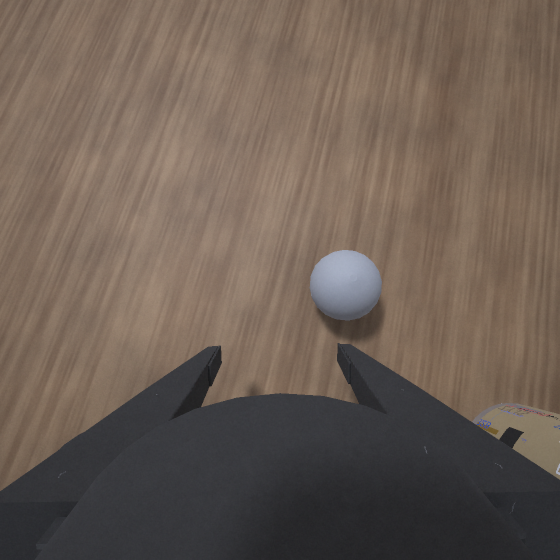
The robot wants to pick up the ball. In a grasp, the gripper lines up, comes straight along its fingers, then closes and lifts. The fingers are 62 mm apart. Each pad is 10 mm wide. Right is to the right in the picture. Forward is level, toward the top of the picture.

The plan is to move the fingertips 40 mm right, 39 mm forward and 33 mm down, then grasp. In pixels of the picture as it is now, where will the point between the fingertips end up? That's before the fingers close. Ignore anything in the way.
(338, 290)

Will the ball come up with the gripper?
Yes.

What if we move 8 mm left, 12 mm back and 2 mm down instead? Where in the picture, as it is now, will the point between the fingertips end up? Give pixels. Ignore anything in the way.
(264, 376)

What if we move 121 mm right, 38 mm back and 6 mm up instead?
(525, 433)

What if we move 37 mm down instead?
(279, 351)

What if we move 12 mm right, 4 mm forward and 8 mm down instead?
(301, 345)

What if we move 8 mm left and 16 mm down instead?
(266, 352)

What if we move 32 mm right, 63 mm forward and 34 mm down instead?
(325, 257)

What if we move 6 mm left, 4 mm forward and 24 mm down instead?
(269, 344)

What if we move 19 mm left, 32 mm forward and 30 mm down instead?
(250, 301)
